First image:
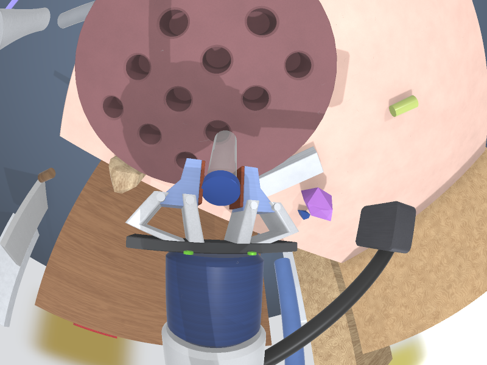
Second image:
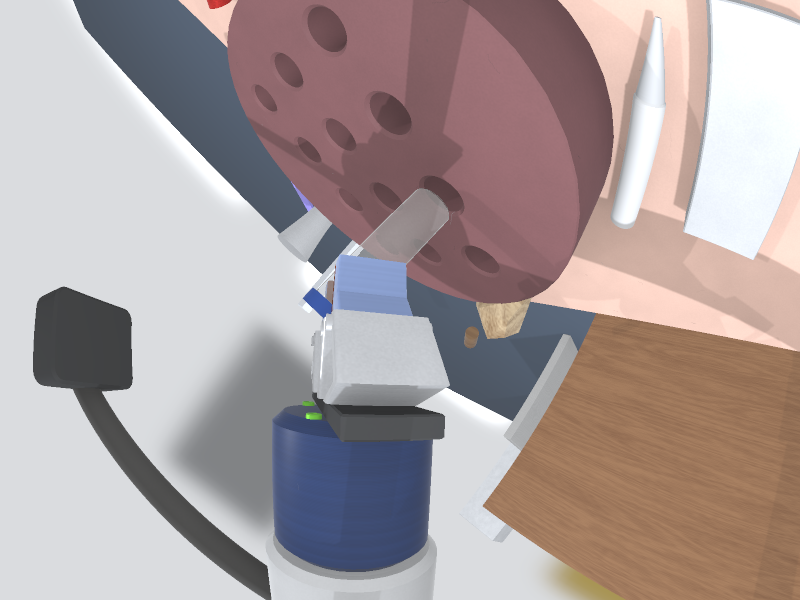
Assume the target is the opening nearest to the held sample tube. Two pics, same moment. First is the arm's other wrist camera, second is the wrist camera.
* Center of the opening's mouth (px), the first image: (217, 132)
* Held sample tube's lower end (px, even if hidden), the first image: (225, 140)
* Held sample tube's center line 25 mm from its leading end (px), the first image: (223, 156)
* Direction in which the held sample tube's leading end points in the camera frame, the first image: [-0.03, -0.62, 0.78]
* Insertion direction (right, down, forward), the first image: [-0.07, -0.68, 0.73]
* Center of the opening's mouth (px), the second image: (441, 196)
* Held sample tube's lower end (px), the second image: (433, 204)
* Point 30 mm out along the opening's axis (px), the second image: (400, 244)
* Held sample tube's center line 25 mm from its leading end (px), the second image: (392, 245)
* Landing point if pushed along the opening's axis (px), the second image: (445, 189)
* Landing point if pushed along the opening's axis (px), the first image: (225, 134)

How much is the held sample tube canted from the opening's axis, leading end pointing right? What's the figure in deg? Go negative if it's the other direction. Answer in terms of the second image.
4

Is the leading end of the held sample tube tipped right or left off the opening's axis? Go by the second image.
Right

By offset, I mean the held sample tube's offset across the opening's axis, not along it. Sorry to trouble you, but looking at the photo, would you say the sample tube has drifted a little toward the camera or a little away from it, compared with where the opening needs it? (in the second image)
toward

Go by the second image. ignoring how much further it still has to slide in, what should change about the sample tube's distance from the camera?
make it farther

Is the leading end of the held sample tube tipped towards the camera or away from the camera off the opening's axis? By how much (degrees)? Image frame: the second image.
3° towards

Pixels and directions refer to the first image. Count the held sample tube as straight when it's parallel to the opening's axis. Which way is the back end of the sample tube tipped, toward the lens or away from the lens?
Toward the lens

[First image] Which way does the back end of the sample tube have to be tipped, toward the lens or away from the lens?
Away from the lens
